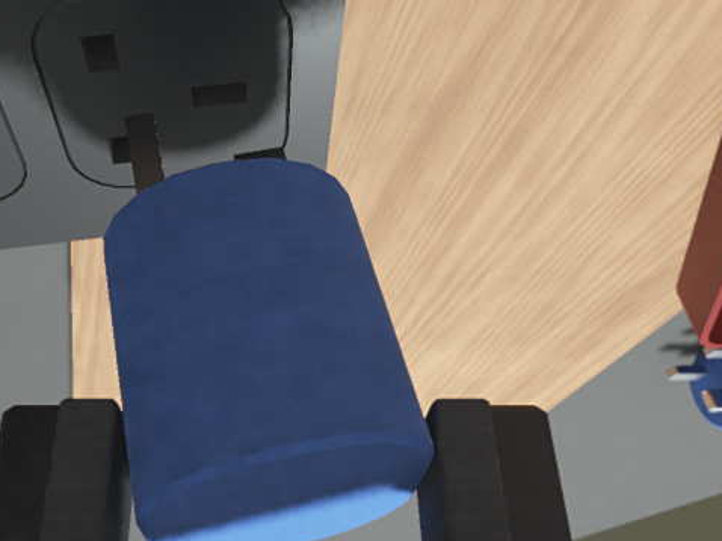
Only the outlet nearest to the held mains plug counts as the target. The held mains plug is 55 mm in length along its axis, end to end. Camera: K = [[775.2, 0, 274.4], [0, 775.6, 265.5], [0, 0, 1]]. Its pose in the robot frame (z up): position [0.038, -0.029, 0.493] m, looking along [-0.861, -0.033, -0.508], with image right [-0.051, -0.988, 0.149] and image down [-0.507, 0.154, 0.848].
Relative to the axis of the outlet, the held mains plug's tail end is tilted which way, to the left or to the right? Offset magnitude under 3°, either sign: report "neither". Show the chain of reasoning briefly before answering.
Tip at (211, 164)
50 mm back along its center line: (279, 468)
If it were straight, that would be at (254, 475)
The difference has a component of 25.8 px to the right
At about 7.98 px/mm, that's 25.8 / 7.98 = 3.2 mm
Its tail end leans asin(3.2 / 50) = 4° that way, so its tip points to the left
Answer: right
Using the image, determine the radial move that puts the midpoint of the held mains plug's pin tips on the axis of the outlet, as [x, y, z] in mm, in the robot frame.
[4.4, 4.6, 0.0]
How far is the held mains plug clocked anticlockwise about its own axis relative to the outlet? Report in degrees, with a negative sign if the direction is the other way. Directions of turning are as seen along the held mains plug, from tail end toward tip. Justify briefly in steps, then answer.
Across its tip, its midline runs from (139, 176) to (282, 152)
Matched to the outlet, that would run from (138, 176) to (282, 153)
So it's rolled about 1° anticlockwise
Answer: 1
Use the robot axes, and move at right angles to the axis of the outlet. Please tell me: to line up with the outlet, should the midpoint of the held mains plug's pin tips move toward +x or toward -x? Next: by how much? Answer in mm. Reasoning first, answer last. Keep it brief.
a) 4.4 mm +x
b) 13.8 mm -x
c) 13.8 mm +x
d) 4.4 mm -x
Move to the right ≈ -4.8 mm, along [-0.06, -1.00, 0.00]
Move further from the camera ≈ -4.1 mm, along [-1.00, 0.06, 0.00]
x: -4.8 × -0.06 + -4.1 × -1.0 = 4.4 mm
Answer: a
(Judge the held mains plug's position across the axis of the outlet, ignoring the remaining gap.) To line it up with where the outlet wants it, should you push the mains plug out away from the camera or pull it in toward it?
Pull in
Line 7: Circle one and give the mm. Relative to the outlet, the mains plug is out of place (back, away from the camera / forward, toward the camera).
Back, away from the camera, 4.1 mm
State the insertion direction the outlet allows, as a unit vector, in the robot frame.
[0.00, 0.00, -1.00]
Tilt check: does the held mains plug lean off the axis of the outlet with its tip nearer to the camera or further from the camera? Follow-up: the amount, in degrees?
further, 1°
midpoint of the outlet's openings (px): (172, 99)
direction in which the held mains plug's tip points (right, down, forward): [-0.21, -0.83, 0.52]
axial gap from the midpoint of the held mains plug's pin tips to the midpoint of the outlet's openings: 10.7 mm
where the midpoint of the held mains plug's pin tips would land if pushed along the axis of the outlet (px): (204, 113)
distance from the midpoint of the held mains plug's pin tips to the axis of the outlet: 6.3 mm
